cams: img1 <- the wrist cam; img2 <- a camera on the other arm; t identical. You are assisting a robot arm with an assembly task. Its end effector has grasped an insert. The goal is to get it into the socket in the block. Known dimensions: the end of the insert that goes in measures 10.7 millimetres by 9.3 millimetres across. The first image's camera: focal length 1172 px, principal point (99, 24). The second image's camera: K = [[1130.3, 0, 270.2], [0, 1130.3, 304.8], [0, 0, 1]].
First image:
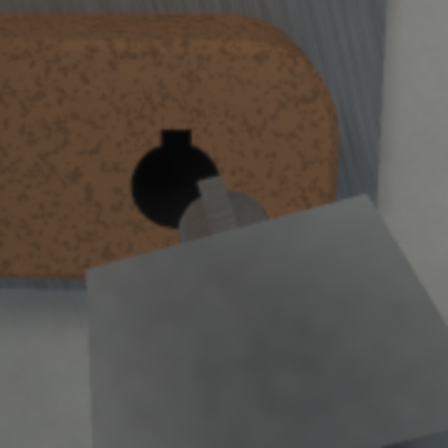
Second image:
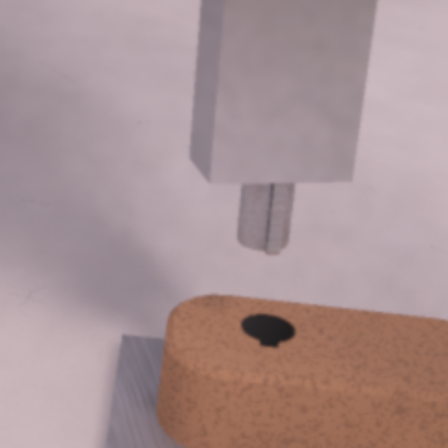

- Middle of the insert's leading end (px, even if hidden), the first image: (223, 231)
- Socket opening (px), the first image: (175, 185)
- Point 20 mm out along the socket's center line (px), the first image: (185, 251)
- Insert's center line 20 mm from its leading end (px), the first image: (255, 336)
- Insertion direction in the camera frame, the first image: [0.02, -0.19, 0.98]
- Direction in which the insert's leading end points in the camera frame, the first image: [-0.03, -0.27, 0.96]
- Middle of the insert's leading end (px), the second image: (262, 241)
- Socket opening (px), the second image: (268, 328)
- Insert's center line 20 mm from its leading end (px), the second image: (274, 132)
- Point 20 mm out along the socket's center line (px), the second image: (285, 232)
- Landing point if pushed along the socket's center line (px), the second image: (247, 330)
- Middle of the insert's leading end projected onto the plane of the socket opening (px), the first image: (209, 172)
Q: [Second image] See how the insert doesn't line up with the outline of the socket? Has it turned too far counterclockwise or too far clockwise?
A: counterclockwise
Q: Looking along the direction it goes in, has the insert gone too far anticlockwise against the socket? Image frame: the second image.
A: Yes
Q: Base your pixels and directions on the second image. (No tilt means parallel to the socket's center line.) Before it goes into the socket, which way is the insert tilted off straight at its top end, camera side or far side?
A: Far side
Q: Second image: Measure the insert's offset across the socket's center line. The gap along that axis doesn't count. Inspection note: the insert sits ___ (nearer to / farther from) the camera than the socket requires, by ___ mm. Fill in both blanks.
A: Nearer to, 2.0 mm
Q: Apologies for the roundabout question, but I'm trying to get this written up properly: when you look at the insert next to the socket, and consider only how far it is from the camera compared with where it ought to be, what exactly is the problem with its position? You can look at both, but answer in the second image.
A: It's too close to the camera
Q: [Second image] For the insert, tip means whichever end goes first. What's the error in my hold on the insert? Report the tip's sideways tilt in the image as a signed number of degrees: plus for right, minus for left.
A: 3°
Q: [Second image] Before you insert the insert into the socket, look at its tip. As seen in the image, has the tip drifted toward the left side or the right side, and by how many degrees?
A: The right side, 3 degrees
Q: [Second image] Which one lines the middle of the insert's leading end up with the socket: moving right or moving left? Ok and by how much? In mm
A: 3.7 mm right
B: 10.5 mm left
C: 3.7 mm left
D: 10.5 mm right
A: A
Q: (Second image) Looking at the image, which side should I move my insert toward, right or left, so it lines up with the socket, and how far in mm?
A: Right, 3.7 mm
